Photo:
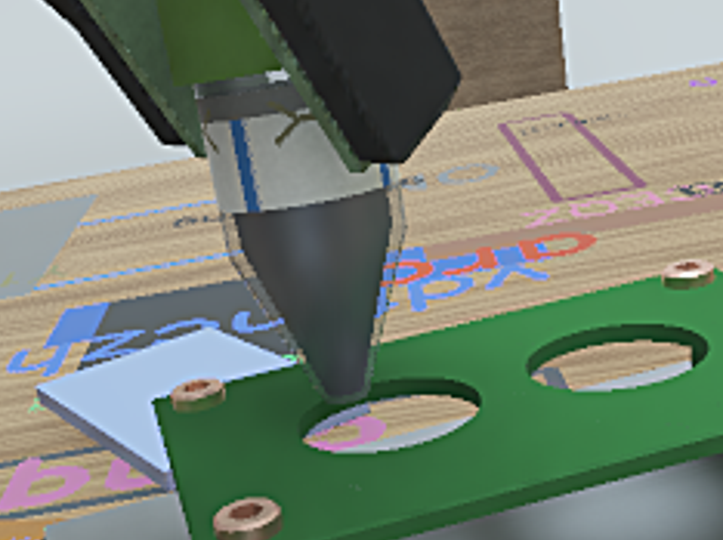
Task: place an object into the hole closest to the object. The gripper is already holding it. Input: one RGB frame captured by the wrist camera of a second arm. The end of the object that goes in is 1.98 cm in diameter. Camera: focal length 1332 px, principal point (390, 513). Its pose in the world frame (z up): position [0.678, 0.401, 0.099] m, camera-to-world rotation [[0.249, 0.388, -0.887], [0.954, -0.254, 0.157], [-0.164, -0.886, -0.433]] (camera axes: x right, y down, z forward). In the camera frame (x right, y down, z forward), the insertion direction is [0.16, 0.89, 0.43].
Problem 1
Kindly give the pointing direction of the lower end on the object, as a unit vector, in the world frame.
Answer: [0.09, -0.03, -1.00]
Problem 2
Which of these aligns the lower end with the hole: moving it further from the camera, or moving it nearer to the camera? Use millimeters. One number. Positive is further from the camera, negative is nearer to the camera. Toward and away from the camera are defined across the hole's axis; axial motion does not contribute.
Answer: -5.0
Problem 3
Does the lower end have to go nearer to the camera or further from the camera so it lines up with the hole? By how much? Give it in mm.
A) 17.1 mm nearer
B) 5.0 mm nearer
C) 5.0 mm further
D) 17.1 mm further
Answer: B
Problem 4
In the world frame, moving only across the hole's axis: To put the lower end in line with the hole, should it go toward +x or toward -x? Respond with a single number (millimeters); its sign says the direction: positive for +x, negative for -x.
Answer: 5.6
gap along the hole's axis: 0.8 mm
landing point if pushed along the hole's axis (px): (347, 404)
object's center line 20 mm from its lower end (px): (314, 221)
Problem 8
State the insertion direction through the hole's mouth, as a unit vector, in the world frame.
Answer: [0.00, 0.00, -1.00]
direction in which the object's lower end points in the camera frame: [0.16, 0.92, 0.35]
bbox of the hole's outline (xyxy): [297, 377, 481, 452]
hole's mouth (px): (388, 412)
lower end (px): (346, 397)
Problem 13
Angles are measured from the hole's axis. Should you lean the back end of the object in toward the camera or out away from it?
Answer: toward
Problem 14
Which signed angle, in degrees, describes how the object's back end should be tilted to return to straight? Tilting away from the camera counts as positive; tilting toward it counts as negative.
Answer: -5°
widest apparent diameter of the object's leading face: 43 px
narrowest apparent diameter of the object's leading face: 11 px
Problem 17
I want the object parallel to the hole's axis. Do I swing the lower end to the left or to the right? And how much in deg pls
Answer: 1 deg right
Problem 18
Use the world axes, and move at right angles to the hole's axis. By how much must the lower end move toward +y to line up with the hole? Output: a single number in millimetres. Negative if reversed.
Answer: 3.5
